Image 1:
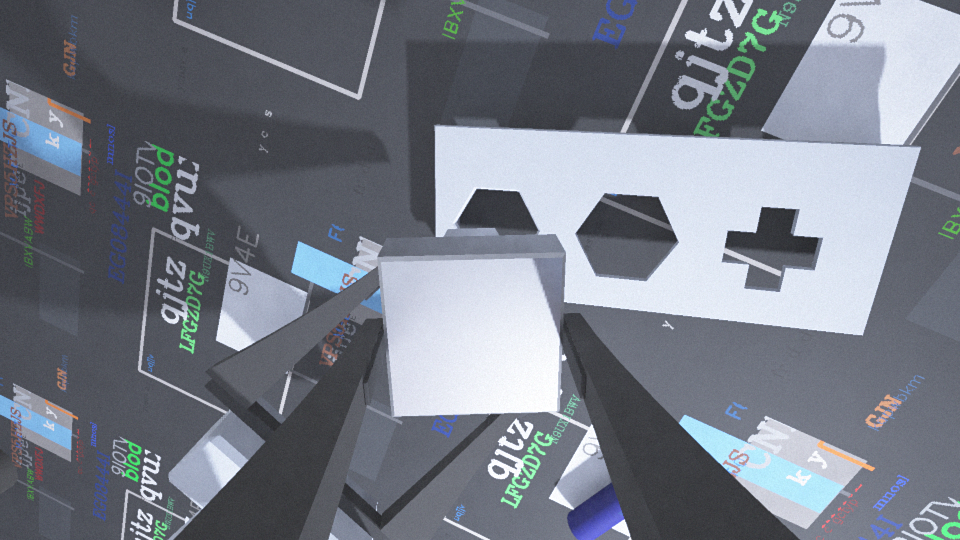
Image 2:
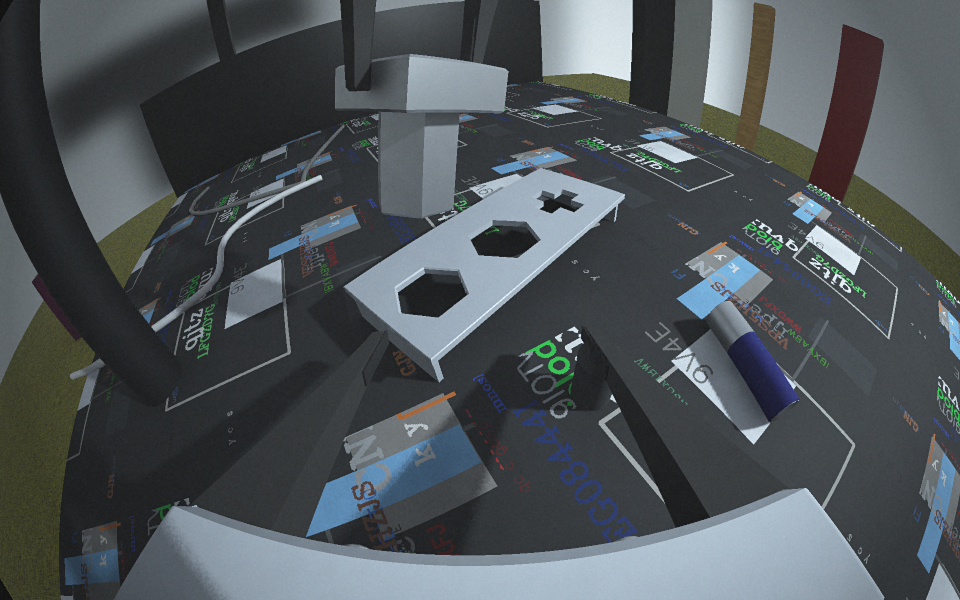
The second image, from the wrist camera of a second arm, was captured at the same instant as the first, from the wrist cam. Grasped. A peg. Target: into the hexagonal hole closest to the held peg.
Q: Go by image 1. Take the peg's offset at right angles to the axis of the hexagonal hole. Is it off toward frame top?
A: No

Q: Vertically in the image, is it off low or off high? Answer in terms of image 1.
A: Low

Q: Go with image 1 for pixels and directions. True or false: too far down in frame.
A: True

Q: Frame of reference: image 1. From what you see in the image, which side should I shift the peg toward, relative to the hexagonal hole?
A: The left

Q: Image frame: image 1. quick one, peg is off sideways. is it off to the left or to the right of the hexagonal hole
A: to the right

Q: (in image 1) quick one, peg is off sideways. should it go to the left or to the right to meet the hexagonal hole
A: to the left

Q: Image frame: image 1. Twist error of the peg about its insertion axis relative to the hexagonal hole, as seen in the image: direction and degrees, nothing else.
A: counterclockwise 2°

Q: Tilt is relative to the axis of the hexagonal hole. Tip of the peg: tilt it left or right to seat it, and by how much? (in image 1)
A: Right by 15°
